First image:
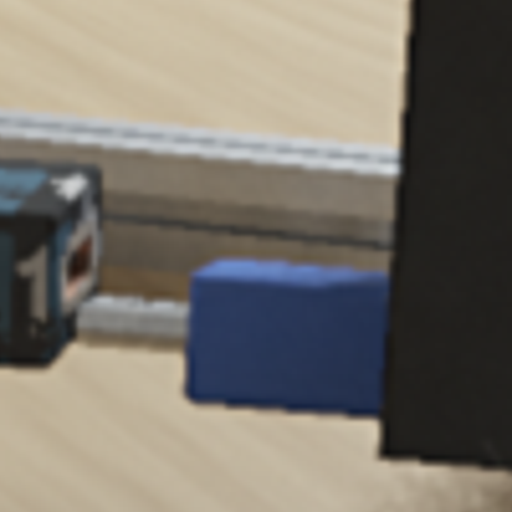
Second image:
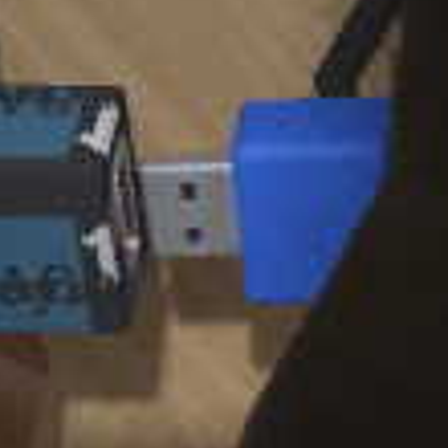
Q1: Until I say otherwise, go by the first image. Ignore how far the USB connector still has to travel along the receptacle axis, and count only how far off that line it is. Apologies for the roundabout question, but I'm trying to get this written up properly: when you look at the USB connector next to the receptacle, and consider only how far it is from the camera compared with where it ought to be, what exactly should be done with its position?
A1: Move it farther from the camera
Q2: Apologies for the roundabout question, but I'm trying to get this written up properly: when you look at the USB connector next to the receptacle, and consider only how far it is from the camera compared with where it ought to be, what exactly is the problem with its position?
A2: It's too close to the camera
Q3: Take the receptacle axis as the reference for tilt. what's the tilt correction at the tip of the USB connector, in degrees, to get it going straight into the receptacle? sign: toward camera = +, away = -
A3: -2°
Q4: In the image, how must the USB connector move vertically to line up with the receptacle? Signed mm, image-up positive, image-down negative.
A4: +3.3 mm
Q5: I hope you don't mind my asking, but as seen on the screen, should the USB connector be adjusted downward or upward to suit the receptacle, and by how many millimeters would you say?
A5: Upward, 3.3 mm
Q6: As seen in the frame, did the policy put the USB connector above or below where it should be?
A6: Below
